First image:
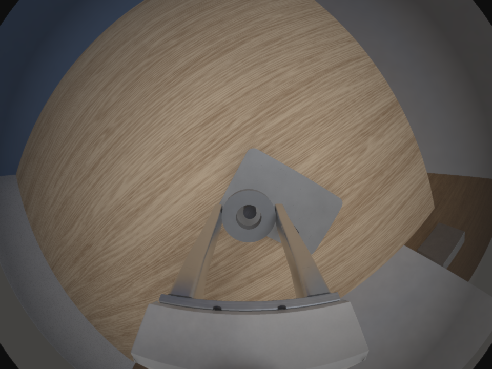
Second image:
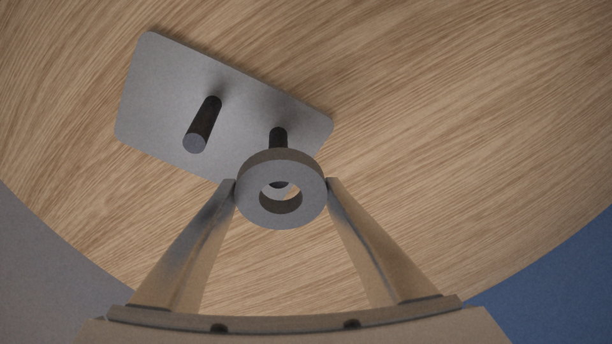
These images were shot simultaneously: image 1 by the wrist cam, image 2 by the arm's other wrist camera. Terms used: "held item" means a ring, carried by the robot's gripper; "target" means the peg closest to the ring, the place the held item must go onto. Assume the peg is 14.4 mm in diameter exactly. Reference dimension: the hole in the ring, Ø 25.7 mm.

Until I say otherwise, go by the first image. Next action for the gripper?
It's lined up and straight, so slide it straight on.
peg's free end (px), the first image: (249, 212)
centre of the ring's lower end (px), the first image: (248, 214)
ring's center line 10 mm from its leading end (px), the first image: (248, 216)
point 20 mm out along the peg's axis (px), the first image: (250, 217)
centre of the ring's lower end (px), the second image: (280, 185)
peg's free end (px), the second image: (278, 179)
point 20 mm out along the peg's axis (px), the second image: (278, 201)
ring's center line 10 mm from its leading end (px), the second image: (280, 195)
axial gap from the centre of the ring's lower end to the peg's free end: 5.4 mm
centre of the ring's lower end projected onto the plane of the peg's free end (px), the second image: (280, 179)
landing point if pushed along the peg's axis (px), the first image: (248, 212)
